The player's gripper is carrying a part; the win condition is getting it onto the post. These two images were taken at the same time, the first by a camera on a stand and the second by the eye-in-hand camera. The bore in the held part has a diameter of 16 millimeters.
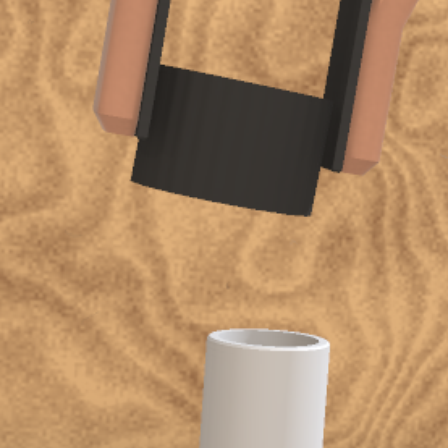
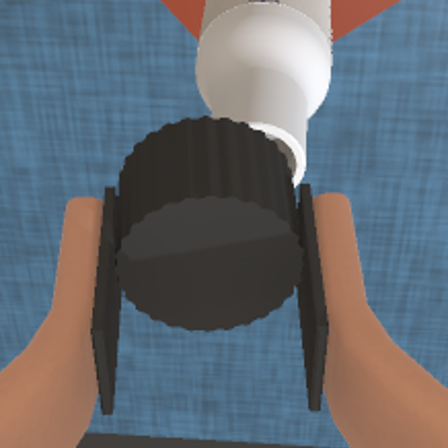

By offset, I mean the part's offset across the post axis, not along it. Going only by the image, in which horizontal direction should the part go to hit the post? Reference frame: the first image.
Rightward
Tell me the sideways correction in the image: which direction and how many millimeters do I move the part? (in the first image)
Right, 7 mm
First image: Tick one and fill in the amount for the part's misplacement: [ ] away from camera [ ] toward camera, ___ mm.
Away from camera, 8 mm
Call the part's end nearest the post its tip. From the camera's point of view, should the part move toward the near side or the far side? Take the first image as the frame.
Toward the near side.
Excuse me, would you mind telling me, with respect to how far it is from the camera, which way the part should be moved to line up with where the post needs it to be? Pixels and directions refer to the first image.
Nearer the camera
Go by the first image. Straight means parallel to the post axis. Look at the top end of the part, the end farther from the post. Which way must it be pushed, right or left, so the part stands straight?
Left
